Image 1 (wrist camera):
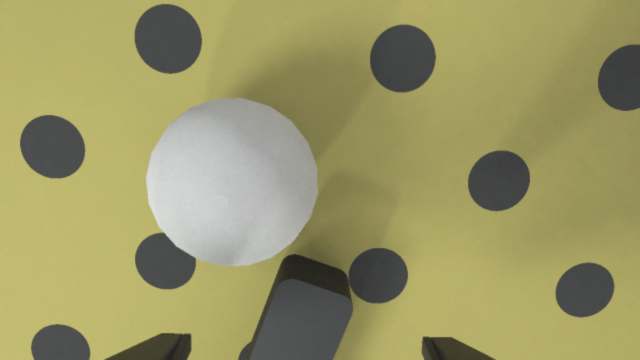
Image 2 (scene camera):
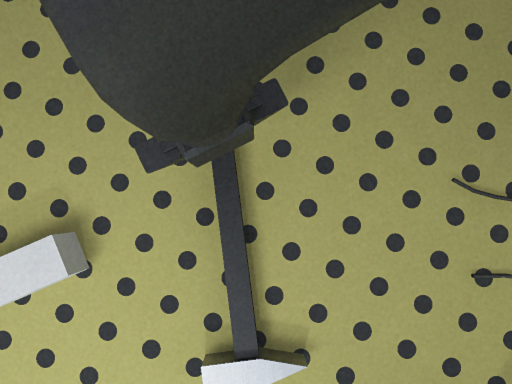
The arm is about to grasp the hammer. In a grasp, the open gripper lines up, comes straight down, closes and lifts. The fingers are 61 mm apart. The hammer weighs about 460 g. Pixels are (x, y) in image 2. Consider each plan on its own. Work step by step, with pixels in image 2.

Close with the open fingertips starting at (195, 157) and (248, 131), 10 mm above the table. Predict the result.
Way in: clear.
The fingers overlap it by 10 mm from their tips.
Width at the pads: 25 mm
Once gripped, the pads press on it about 20° from head-on.
Weight: about 460 g
Center of mass: (243, 351), 207 mm horizontally from the middle of where it's gripped
That's more twist than the pads can resist.
Answer: It swings in the fingers, since they grip too far from its center of mass.

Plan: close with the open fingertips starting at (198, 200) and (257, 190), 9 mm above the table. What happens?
Way in: clear.
The fingers overlap it by 10 mm from their tips.
Width at the pads: 22 mm
Once gripped, the pads press on it head-on.
Weight: about 460 g
Center of mass: (243, 351), 155 mm horizontally from the middle of where it's gripped
That's more twist than the pads can resist.
Answer: It swings in the fingers, since they grip too far from its center of mass.
